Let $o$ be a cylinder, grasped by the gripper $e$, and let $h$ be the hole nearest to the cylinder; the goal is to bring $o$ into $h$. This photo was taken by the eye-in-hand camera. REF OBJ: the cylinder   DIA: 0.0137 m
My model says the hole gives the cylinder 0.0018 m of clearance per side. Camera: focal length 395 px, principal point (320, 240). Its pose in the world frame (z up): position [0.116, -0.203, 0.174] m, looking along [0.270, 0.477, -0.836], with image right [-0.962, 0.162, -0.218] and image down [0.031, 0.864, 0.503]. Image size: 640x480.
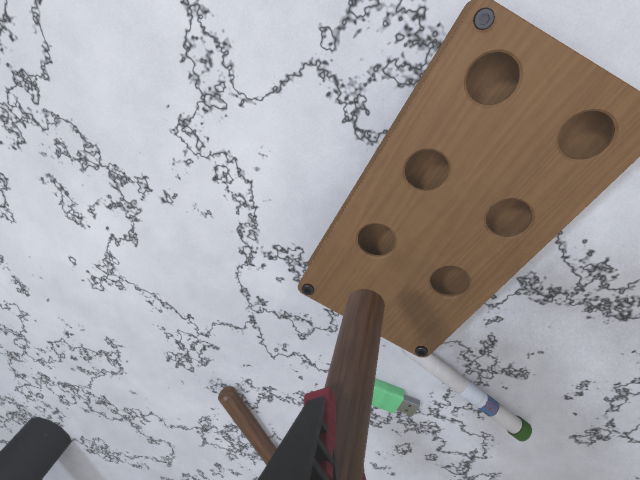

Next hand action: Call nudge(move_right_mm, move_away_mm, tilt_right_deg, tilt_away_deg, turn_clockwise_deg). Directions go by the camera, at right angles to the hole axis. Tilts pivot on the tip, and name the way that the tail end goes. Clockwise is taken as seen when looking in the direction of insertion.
nudge(-0.7, -0.9, 0, 0, 0)
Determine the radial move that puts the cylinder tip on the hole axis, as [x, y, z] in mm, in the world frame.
[0.4, -1.0, 0.0]
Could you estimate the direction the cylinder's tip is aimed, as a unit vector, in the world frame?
[0.00, 0.00, -1.00]
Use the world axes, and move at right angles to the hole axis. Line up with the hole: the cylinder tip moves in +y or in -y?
-y
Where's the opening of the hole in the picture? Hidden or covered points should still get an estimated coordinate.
(376, 241)
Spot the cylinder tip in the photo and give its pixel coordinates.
(366, 300)
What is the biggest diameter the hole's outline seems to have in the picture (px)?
38
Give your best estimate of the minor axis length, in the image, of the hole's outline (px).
33
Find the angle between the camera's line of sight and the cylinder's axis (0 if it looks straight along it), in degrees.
39
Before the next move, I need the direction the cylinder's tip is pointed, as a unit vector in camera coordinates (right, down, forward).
[0.22, -0.50, 0.84]
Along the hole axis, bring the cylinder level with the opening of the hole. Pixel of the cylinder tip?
(377, 243)
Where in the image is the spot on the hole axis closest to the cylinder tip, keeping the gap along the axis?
(365, 298)
